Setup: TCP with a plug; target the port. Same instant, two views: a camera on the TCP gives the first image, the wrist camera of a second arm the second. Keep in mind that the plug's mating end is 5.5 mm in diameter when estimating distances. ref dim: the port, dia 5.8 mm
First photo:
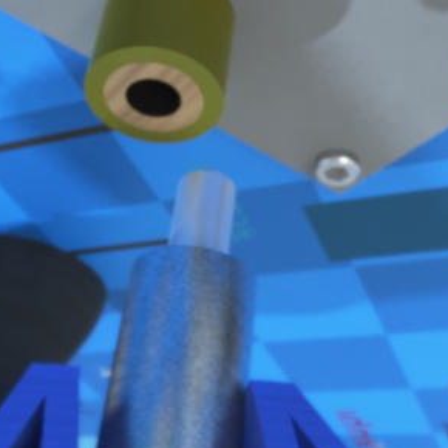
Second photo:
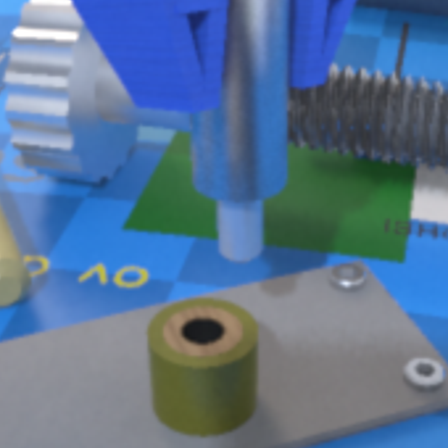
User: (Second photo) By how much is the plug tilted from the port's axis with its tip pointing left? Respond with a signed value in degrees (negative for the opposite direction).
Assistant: -1
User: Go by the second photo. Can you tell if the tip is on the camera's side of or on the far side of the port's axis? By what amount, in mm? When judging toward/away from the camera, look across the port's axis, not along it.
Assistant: Far side, 4.6 mm
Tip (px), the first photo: [208, 181]
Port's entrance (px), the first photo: [153, 98]
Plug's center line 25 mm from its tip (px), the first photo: [171, 433]
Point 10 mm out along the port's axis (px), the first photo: [137, 176]
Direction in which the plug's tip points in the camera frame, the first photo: [0.16, -0.80, 0.58]
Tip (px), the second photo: [240, 253]
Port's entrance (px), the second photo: [202, 331]
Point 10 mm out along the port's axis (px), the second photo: [201, 267]
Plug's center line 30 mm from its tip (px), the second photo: [237, 32]
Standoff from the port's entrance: 8.9 mm
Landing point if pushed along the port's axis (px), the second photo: [240, 309]
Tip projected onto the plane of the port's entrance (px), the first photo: [217, 112]
